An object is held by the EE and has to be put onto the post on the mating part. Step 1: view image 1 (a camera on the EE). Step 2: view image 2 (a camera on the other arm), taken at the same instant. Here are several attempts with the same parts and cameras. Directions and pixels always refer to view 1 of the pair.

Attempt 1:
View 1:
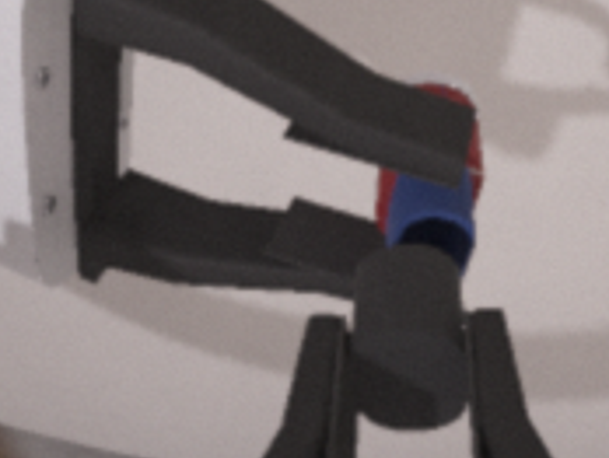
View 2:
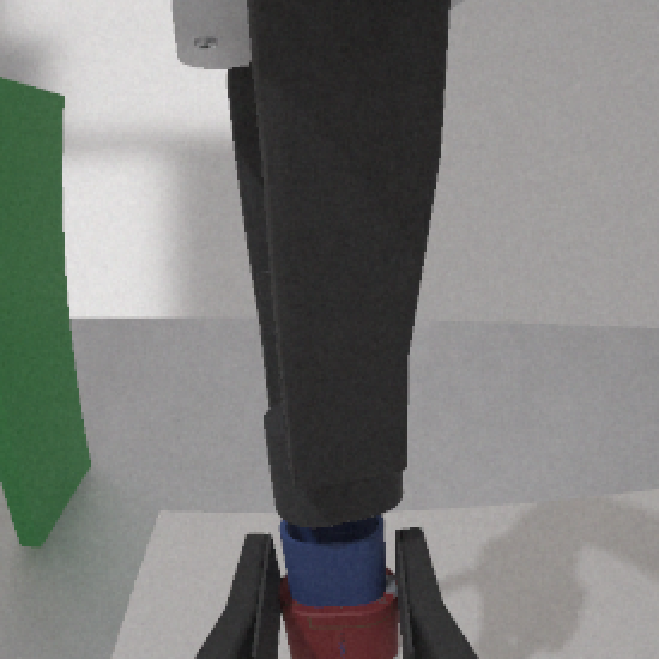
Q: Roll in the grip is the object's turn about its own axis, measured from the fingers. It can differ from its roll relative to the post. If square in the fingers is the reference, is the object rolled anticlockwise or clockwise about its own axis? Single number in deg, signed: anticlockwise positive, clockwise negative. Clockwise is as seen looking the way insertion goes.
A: 0
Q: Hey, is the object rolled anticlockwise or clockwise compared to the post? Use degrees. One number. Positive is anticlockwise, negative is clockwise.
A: +16
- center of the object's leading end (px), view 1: x=410, y=298
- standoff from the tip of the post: 9.7 mm

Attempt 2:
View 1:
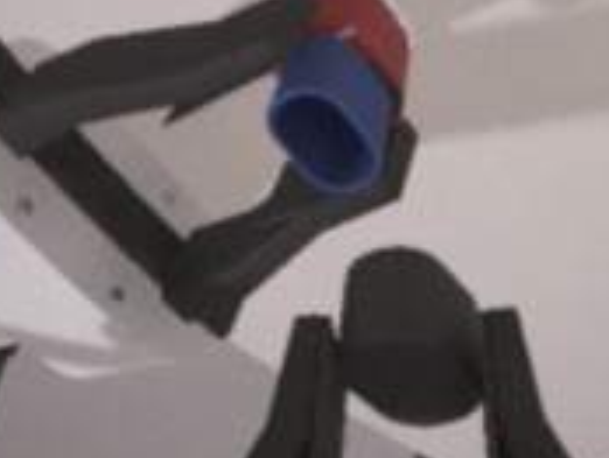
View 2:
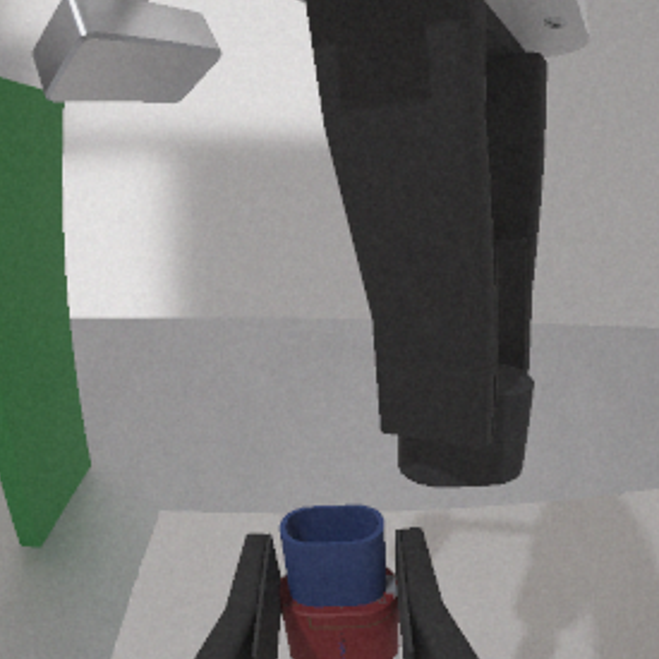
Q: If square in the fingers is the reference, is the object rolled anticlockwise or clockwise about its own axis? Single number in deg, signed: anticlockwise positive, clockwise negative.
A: +30
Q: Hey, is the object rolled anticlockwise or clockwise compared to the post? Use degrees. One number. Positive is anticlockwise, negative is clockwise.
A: 0
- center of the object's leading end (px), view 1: x=412, y=295
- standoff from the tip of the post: 14.6 mm

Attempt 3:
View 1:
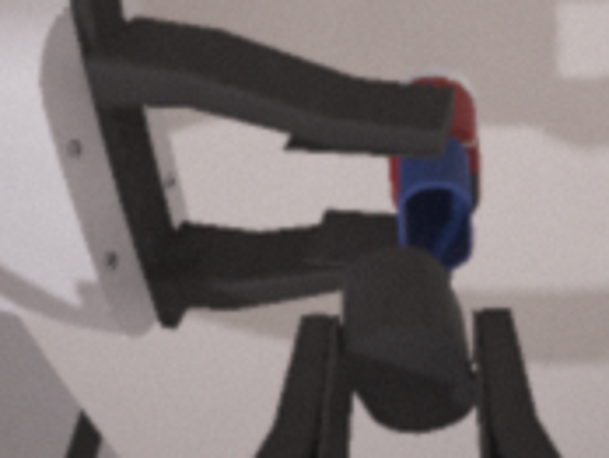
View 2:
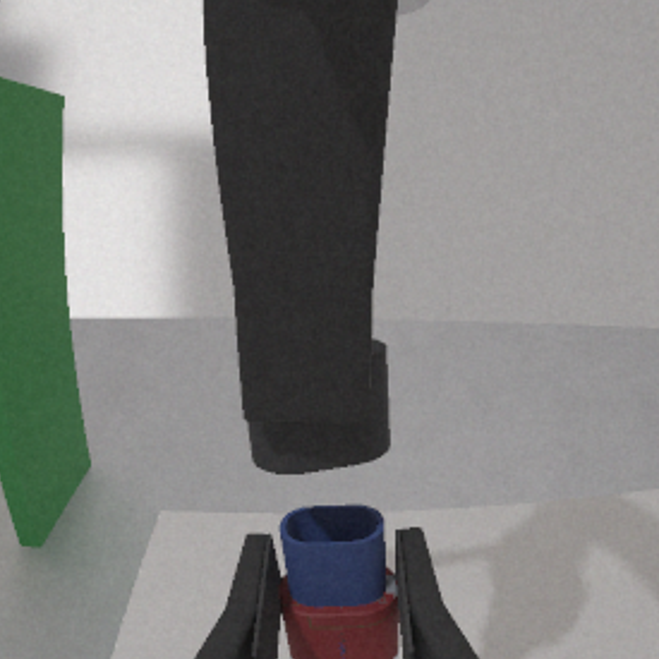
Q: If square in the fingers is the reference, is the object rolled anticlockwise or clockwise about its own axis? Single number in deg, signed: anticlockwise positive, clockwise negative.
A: +16
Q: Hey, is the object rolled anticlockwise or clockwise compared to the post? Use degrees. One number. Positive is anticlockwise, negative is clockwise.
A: +16
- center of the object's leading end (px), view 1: x=404, y=302
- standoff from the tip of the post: 24.1 mm

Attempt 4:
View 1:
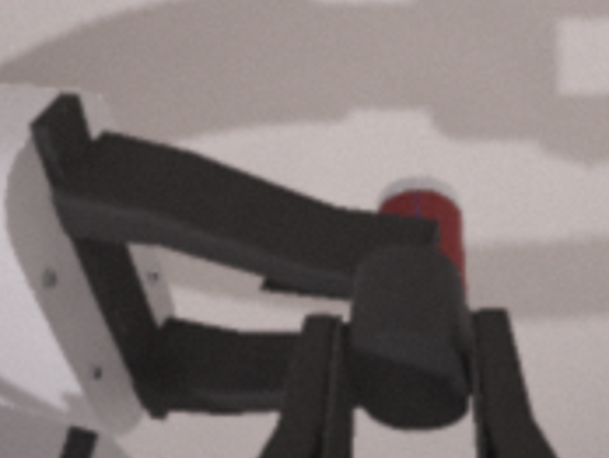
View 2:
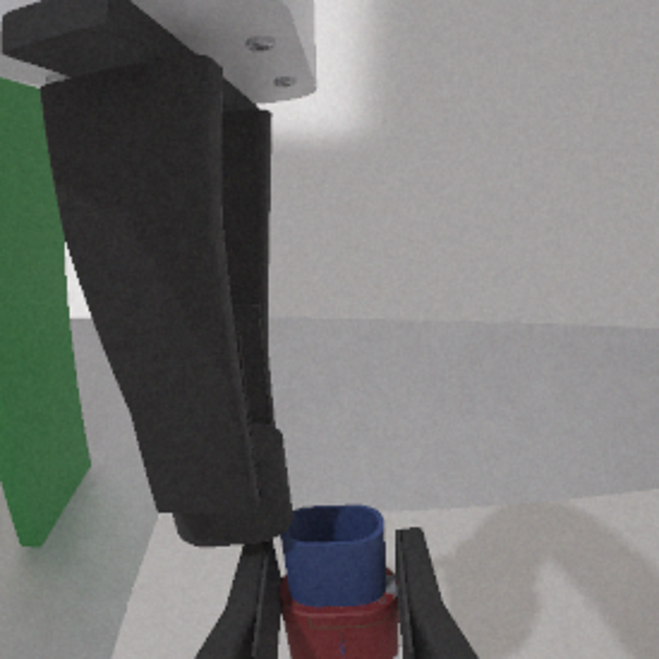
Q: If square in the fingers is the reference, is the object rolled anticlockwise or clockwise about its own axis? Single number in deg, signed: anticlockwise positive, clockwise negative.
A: +9
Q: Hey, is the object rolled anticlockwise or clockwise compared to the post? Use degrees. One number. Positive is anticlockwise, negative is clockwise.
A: +9
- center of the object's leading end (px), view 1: x=414, y=298
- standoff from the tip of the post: 1.2 mm
